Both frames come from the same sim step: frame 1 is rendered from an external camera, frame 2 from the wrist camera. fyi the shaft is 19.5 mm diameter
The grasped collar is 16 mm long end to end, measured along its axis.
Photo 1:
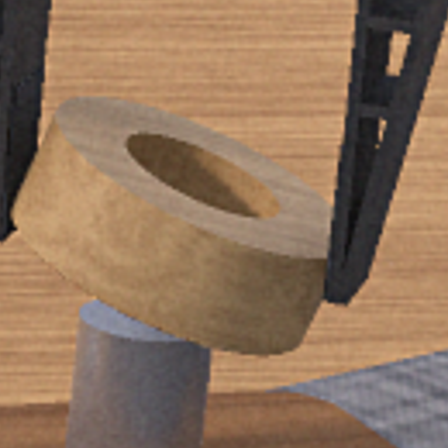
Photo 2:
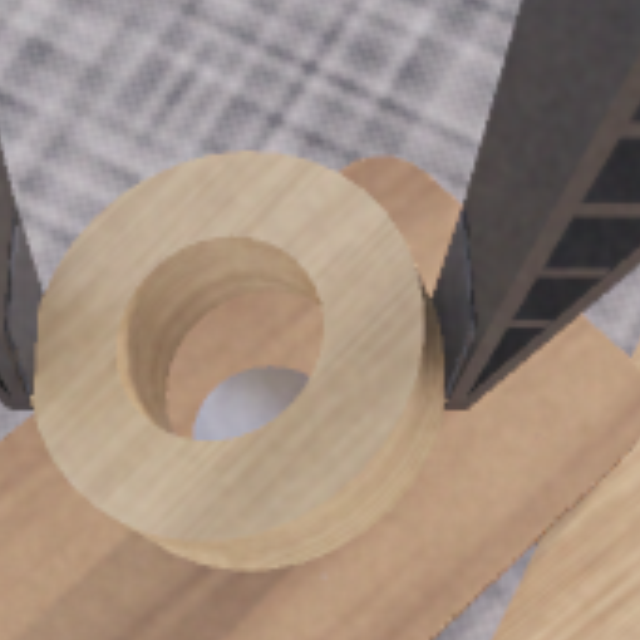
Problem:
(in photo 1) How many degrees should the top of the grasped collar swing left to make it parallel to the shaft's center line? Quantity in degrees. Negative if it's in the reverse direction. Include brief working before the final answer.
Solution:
Lower end at [157, 272]
10 mm back along its center line: [185, 211]
If it were straight, that would be at [164, 205]
The difference has a component of 21.9 px right
At about 7.14 px/mm, that's 21.9 / 7.14 = 3.1 mm
Its top leans asin(3.1 / 10) = 18° that way, so its lower end points left
Final answer: 18
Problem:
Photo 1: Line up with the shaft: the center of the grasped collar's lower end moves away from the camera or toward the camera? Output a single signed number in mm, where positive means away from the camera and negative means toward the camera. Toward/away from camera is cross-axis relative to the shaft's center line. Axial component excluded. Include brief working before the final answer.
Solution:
Photo 1: lower end at [157, 272], shaft at [147, 319]
Photo 2: lower end at [259, 382], shaft at [271, 438]
Let g be the gap along the axis, d the offset away from photo 1's camera, and s the offset to the right in photo 1
s ≈ 0.7 mm
In photo 1 it looks 6.7 mm out along the axis: 0.95 g + 0.31 d = 6.7
In photo 2 it looks 6.5 mm out along the axis: 0.33 g - 0.89 d - 0.31 s = 6.5
Solving: g = 8.5 mm, d = -4.4 mm
Final answer: 4.4
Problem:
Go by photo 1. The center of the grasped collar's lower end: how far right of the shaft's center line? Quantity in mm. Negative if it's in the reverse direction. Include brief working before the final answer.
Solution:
Lower end at [157, 272], shaft at [147, 319]
Gap along the axis ≈ 8.4 mm
Pushed straight on, it lands at [151, 329]
Its miss has a component of 5.1 px right
Scale that way ≈ 7.06 px/mm
Offset = 5.1 / 7.06 = 0.7 mm
Final answer: 0.7
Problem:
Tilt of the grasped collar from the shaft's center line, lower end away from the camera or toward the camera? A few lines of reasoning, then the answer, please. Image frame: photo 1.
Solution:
If it were straight, the grasped collar would be seen about 73° from end-on
It's seen about 71° from end-on
Its top leans 73 - 71 = 2° toward the camera, so its lower end points away from the camera
Final answer: Away
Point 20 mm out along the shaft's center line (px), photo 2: [277, 379]
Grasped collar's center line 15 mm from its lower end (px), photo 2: [220, 338]
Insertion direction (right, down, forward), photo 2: [0.00, 0.40, 0.92]
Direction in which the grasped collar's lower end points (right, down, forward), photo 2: [0.31, 0.35, 0.88]
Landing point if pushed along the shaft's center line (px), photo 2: [258, 407]
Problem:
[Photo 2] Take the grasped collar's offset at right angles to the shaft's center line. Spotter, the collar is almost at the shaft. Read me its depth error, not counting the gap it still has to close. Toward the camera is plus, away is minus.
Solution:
-3.9 mm
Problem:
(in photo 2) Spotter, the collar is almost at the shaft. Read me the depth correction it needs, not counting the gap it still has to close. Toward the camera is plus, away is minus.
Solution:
+3.9 mm
